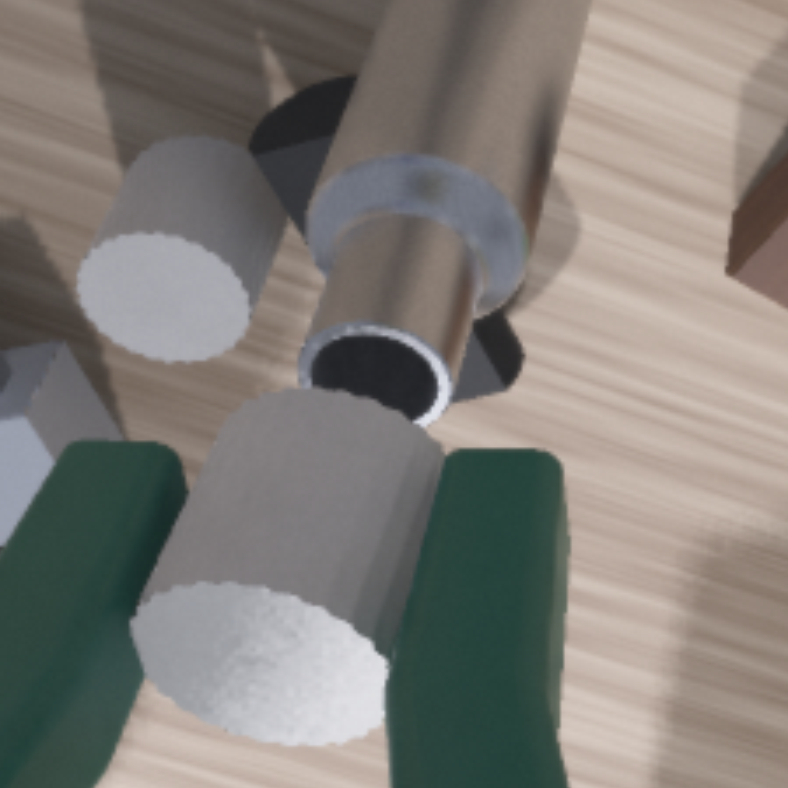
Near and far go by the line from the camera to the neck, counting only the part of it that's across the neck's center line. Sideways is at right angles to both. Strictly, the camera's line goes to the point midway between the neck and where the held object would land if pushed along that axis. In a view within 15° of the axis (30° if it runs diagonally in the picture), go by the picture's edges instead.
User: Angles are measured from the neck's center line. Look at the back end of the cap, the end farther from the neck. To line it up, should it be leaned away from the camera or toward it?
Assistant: Toward it
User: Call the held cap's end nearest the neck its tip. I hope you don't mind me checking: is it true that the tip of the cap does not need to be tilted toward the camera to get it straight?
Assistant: Yes
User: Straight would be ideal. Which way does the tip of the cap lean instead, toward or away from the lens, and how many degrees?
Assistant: Toward the lens, 6°
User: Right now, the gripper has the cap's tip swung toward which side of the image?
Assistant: Right
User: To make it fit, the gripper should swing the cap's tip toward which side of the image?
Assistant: Left
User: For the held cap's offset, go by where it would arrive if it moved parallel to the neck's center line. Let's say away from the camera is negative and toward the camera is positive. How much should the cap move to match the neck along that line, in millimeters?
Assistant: -1 mm
